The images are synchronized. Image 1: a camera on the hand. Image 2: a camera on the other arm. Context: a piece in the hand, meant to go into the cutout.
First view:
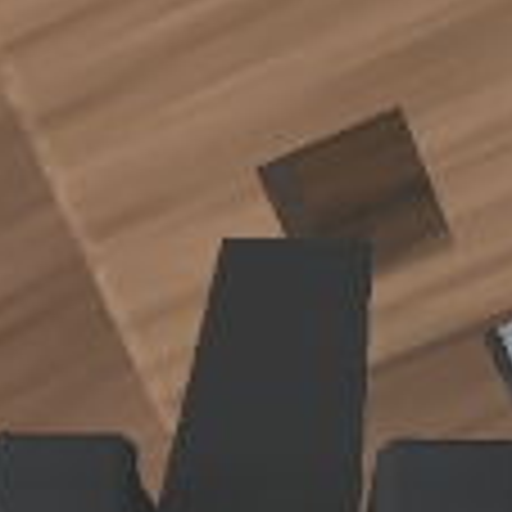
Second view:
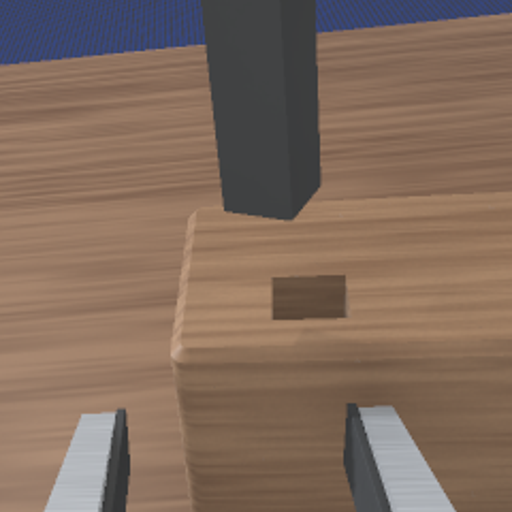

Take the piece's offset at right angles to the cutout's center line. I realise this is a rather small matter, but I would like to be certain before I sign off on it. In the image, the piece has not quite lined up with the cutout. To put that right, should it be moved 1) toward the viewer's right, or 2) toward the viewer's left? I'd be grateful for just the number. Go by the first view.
1
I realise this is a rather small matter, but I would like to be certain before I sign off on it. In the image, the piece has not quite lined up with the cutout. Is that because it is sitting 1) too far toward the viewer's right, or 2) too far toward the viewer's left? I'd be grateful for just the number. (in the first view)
2
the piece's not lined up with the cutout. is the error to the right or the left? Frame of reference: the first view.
to the left
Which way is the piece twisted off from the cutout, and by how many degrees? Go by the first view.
Clockwise, 25°
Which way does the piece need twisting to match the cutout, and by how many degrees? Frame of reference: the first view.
Counterclockwise, 25°
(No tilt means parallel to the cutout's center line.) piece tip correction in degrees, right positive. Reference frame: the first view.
-2
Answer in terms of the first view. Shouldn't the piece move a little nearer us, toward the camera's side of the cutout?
Yes
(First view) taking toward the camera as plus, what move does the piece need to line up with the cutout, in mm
+2.6 mm
